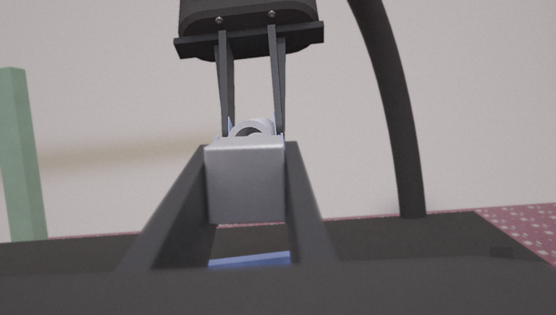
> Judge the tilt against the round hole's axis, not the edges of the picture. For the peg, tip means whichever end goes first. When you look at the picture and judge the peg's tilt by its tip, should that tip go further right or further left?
The tip should go further right.
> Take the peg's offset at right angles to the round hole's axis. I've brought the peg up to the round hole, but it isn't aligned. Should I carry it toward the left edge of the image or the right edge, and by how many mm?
The left edge, 8 mm
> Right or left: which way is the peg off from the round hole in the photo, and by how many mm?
Right, 8 mm
